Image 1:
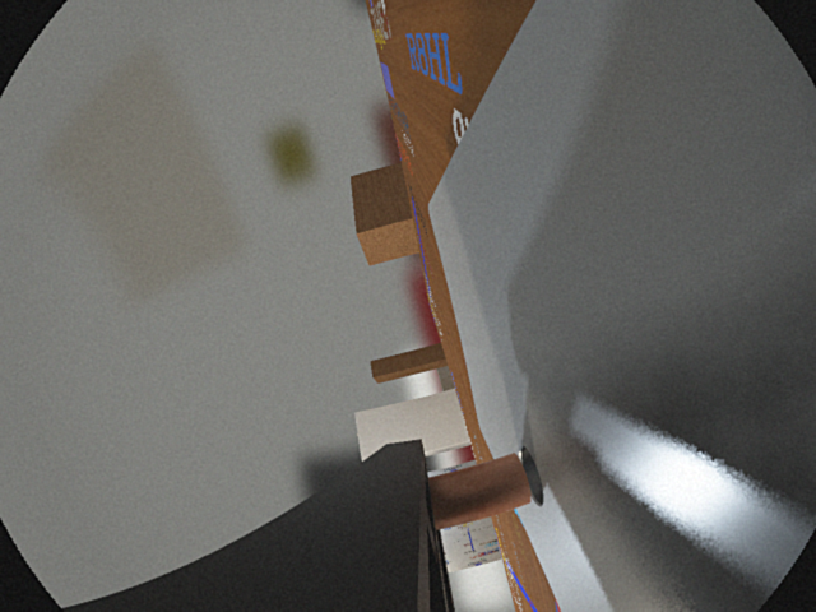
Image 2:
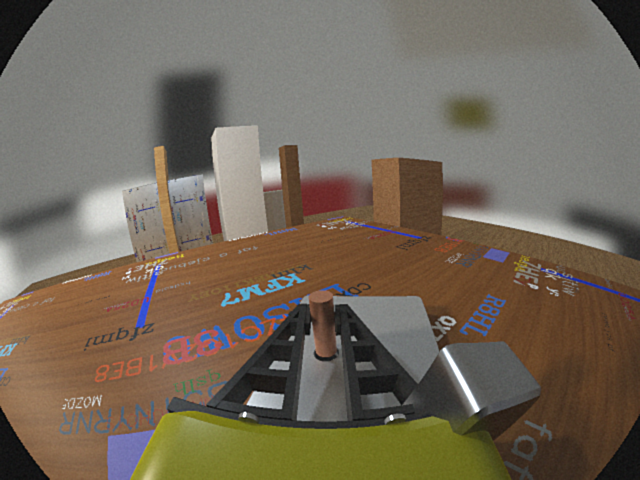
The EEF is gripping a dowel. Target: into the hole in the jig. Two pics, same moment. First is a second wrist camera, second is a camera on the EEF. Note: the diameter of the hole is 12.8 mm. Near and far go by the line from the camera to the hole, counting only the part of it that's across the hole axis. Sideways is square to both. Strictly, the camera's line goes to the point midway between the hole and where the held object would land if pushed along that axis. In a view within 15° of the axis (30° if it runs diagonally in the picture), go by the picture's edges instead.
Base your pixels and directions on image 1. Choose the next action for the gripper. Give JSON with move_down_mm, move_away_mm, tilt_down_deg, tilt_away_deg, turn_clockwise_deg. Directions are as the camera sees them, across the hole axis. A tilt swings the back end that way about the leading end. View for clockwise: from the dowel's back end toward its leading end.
{"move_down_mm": 0.3, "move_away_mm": -0.2, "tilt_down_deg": 0, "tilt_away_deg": -1, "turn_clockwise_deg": 0}
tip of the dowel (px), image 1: (521, 478)
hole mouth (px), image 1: (530, 476)
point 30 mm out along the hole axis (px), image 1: (381, 514)
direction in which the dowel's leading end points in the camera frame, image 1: [0.96, -0.27, -0.02]
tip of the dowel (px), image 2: (326, 349)
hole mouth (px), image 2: (326, 352)
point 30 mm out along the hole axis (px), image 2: (322, 306)
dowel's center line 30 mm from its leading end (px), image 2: (321, 302)
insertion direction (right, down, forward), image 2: [0.07, 0.96, 0.28]
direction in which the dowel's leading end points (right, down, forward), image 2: [0.08, 0.96, 0.27]
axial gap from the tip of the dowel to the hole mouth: 1.8 mm
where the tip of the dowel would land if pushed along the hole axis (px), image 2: (326, 352)
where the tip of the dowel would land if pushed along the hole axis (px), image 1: (530, 474)
